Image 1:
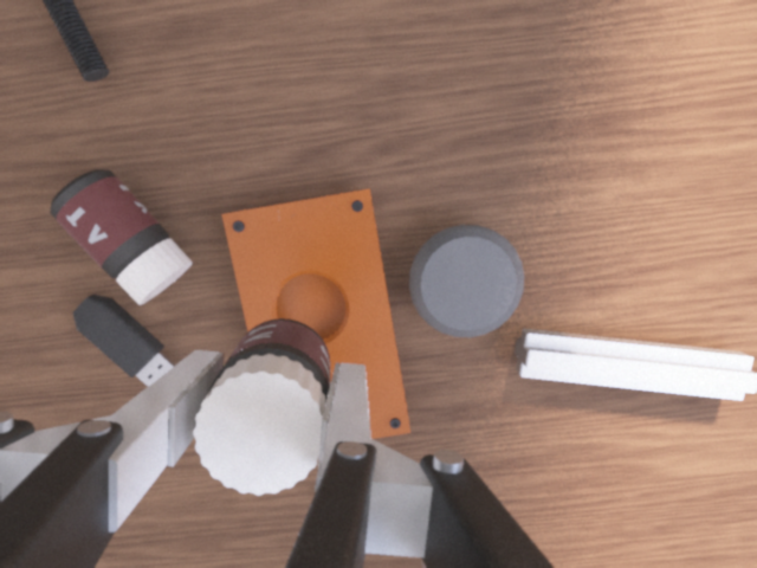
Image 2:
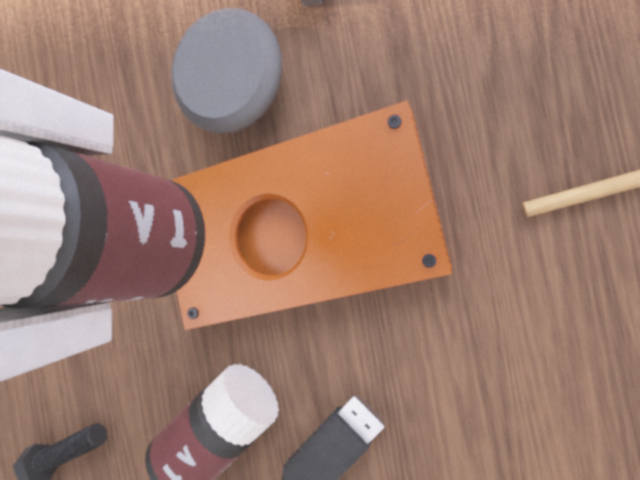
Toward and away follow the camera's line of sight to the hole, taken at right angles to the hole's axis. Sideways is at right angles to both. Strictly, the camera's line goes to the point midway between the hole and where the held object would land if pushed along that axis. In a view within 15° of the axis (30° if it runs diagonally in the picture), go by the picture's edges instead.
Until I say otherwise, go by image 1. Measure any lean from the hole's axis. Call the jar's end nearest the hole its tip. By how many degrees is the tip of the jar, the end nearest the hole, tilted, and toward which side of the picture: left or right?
3° to the left
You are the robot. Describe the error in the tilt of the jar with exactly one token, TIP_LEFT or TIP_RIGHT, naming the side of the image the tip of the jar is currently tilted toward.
TIP_LEFT
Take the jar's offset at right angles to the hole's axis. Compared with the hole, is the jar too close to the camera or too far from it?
Too far
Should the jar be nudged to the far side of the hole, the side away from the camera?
No
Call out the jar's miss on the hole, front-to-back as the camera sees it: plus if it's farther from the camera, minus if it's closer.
+1.2 mm
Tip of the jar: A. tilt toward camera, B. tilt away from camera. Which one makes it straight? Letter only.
A
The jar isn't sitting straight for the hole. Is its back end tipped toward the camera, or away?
Toward
